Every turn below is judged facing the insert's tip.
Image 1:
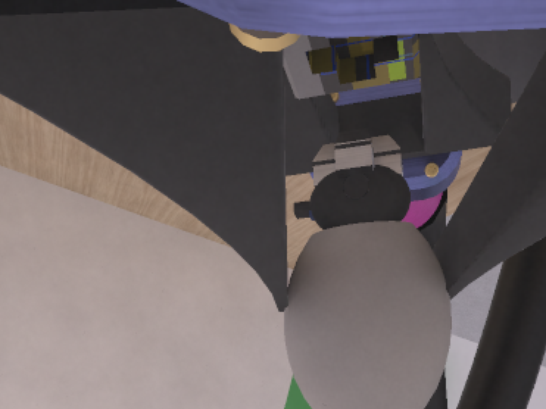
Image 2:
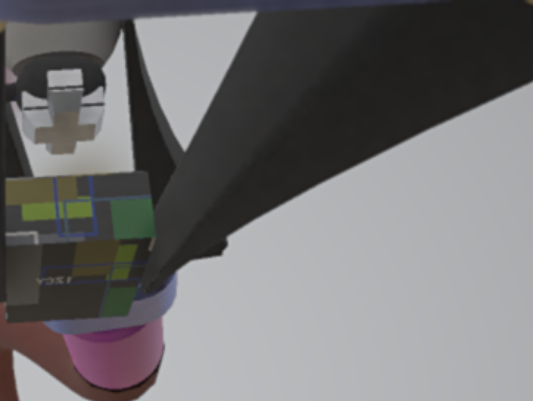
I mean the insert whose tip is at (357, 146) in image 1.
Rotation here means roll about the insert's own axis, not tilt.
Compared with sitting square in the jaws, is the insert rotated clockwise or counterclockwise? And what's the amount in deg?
Clockwise, 12°
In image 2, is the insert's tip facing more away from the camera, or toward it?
Toward
